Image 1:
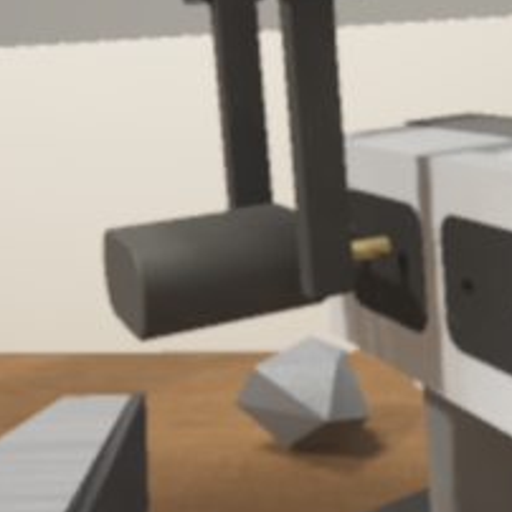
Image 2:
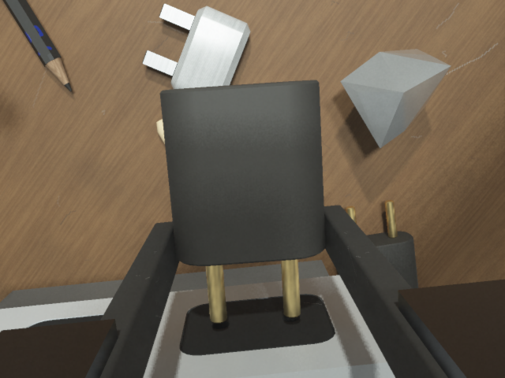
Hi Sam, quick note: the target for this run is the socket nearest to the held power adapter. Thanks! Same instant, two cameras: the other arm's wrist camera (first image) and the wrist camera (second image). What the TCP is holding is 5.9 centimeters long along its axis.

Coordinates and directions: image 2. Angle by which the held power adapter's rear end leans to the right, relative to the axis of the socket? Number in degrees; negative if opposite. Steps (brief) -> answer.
Leading end at [255, 317]
50 mm back along its center line: [242, 123]
If it were straight, that would be at [236, 124]
The difference has a component of 5.9 px to the right
At about 4.18 px/mm, that's 5.9 / 4.18 = 1.4 mm
Its rear end leans asin(1.4 / 50) = 2° that way, so its leading end points to the left
Answer: +2
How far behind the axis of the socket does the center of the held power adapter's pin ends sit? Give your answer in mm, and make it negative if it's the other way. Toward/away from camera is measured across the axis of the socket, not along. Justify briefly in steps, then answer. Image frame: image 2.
Image 2: leading end at [255, 317], socket at [255, 321]
Image 1: leading end at [369, 238], socket at [383, 257]
Let g be the gap along the axis, d the offset away from image 2's camera, and s the offset to the right in image 2
s ≈ 0.0 mm
In image 2 it looks 0.9 mm out along the axis: 0.91 g + 0.42 d = 0.9
In image 1 it looks -5.2 mm across the axis (down is positive): 0.96 d - 0.27 s = -5.2
Solving: g = 3.5 mm, d = -5.4 mm
Answer: -5.4
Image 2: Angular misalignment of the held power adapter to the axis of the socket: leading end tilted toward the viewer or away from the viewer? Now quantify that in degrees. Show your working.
If it were straight, the held power adapter would be seen about 66° from end-on
It's seen about 65° from end-on
Its rear end leans 66 - 65 = 1° toward the viewer, so its leading end points away from the viewer
Answer: away, 1 degree
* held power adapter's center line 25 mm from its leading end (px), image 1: [272, 255]
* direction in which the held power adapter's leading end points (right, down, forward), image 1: [0.86, -0.10, 0.50]
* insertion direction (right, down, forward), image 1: [0.84, -0.12, 0.53]
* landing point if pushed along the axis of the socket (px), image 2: [256, 330]
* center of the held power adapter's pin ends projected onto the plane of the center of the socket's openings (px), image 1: [381, 236]
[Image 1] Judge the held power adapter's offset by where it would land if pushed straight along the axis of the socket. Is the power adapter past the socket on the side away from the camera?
No
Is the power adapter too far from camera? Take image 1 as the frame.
No
